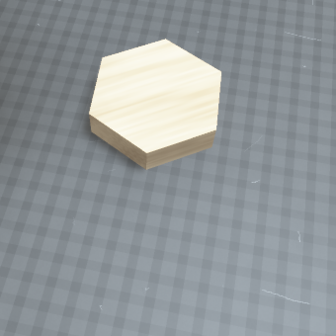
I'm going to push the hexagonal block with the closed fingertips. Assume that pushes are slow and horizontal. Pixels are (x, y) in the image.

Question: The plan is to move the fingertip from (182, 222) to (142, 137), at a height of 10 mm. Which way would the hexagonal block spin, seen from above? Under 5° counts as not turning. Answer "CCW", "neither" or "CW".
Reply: CW
